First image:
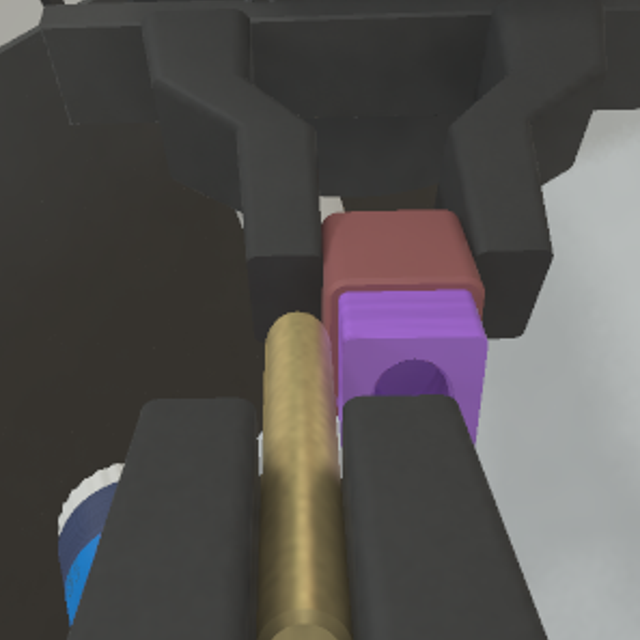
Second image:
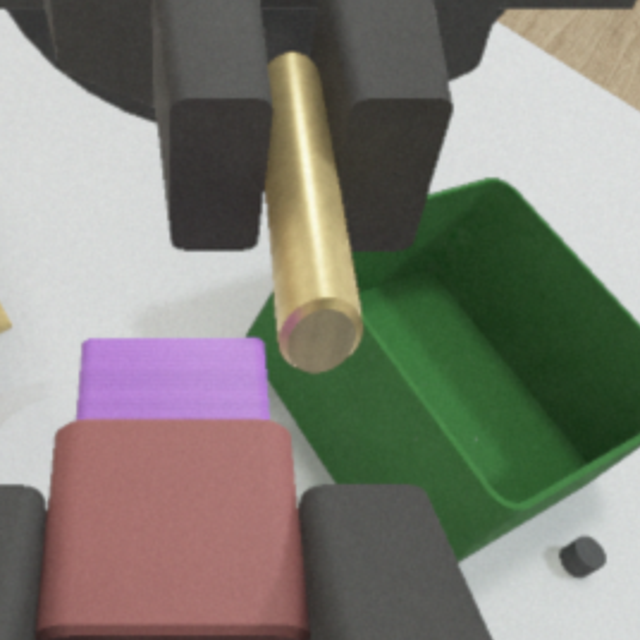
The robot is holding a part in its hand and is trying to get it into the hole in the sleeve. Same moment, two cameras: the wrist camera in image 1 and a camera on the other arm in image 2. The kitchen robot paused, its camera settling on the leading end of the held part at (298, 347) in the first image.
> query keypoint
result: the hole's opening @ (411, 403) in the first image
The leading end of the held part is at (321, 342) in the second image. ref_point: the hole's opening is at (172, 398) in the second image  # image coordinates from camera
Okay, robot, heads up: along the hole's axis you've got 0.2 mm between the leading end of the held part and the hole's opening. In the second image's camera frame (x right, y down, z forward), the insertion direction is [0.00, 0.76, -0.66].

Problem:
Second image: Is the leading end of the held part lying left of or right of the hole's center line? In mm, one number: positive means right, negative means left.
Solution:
13.1
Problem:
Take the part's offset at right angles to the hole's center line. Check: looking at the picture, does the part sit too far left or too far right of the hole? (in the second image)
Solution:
Too far right
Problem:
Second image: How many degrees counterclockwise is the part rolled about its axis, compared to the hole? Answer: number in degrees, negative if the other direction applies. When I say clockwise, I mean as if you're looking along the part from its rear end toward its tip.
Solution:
0
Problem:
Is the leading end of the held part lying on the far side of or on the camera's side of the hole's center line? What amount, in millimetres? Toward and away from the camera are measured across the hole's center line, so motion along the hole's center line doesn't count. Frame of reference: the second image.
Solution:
7.3 mm to the camera's side
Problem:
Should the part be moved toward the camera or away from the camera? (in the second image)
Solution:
away from the camera
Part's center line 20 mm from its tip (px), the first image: (301, 504)
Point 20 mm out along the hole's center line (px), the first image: (442, 565)
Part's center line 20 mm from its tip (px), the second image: (298, 174)
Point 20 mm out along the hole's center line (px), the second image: (172, 234)
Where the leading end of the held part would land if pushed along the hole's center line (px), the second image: (321, 343)
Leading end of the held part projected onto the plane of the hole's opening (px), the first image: (298, 346)
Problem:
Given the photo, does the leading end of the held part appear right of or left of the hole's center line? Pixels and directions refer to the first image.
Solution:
Left
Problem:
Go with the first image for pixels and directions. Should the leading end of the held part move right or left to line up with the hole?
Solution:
Right
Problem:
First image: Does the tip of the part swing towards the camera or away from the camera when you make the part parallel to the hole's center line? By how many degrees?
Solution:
0°
